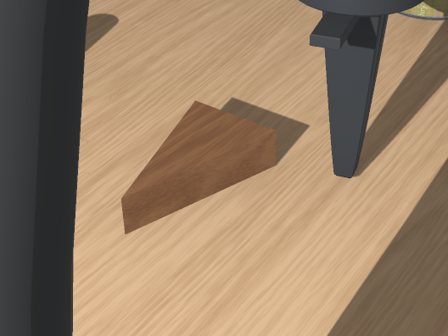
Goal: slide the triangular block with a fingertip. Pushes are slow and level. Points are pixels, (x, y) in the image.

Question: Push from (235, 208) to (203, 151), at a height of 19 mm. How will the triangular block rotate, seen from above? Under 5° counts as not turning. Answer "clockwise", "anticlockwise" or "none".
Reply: none

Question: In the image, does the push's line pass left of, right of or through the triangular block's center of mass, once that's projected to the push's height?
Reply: Through it

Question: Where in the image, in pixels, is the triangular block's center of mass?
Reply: (200, 158)

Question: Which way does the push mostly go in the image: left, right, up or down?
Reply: up
